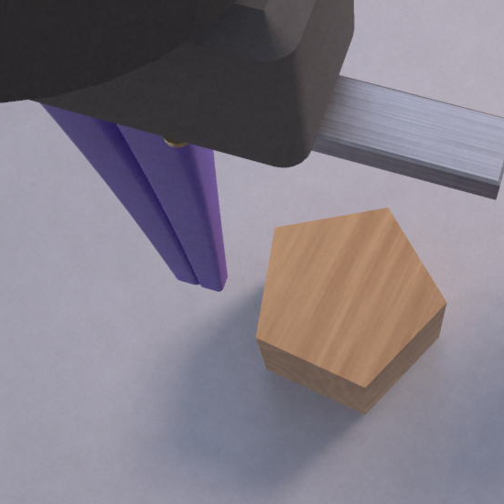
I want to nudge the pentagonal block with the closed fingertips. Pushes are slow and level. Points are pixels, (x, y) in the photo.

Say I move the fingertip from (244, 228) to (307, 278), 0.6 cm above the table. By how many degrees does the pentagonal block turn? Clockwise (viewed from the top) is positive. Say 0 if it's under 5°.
0
